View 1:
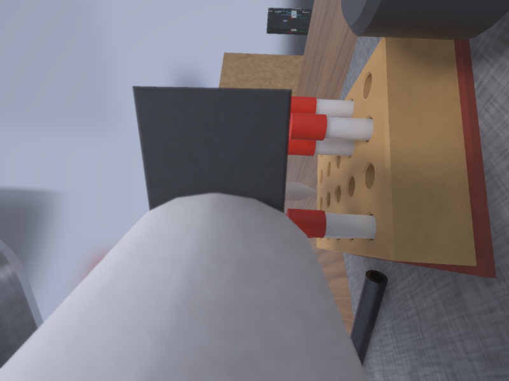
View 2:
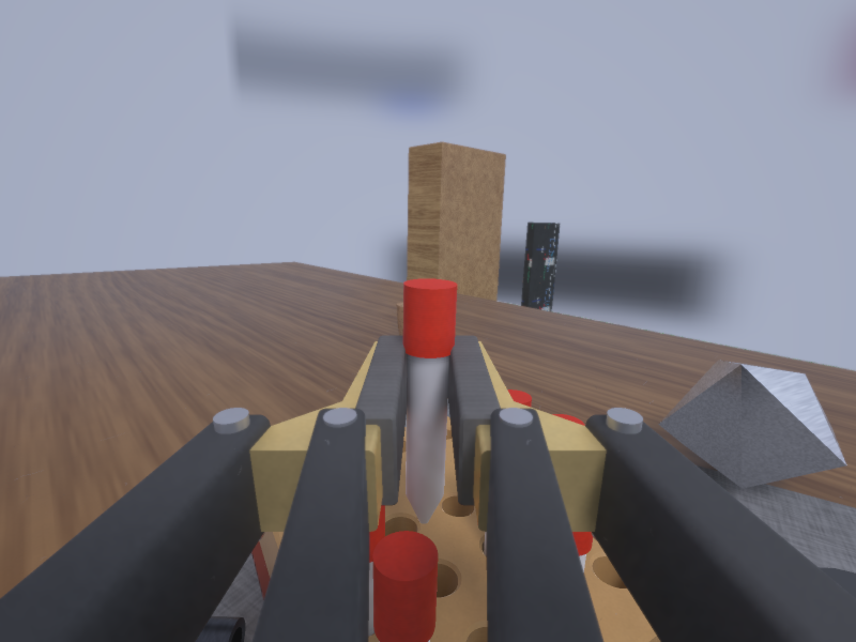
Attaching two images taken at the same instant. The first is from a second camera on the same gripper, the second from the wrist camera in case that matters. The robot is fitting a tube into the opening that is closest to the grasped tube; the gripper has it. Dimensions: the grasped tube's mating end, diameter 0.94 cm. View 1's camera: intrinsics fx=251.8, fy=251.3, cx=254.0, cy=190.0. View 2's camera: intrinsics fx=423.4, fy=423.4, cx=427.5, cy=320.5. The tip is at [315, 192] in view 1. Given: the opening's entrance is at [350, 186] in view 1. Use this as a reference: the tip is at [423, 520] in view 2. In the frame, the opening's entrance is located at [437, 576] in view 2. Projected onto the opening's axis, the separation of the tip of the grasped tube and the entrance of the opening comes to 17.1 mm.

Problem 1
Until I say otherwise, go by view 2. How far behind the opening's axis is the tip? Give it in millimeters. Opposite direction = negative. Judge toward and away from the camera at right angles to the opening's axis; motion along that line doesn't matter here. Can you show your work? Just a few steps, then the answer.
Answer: View 2: tip at [423, 520], opening at [437, 576]
View 1: tip at [315, 192], opening at [350, 186]
Let g be the gap along the axis, d the offset away from view 2's camera, and s the offset to the right in view 2
s ≈ -4.0 mm
In view 2 it looks 11.8 mm out along the axis: 0.71 g + 0.7 d + 0.02 s = 11.8
In view 1 it looks 16.5 mm out along the axis: 0.95 g + 0.31 d - 0.11 s = 16.5
Solving: g = 17.0 mm, d = -0.3 mm
Answer: -0.3

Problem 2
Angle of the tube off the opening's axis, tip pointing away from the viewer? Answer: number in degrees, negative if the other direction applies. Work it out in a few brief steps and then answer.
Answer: If it were straight, the tube would be seen about 51° from end-on
It's seen about 49° from end-on
Its tail end leans 51 - 49 = 2° toward the viewer, so its tip points away from the viewer
Answer: 2
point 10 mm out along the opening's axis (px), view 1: [330, 185]
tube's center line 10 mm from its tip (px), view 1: [296, 191]
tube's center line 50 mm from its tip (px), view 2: [429, 327]
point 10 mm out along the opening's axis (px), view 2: [439, 544]
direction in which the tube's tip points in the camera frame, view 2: [-0.03, 0.96, 0.28]
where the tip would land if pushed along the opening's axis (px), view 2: [422, 577]
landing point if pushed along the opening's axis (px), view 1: [349, 194]

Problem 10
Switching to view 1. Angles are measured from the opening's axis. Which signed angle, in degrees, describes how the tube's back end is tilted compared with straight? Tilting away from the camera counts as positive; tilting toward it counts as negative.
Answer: -3°

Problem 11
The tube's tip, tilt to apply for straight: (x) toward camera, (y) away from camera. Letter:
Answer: x
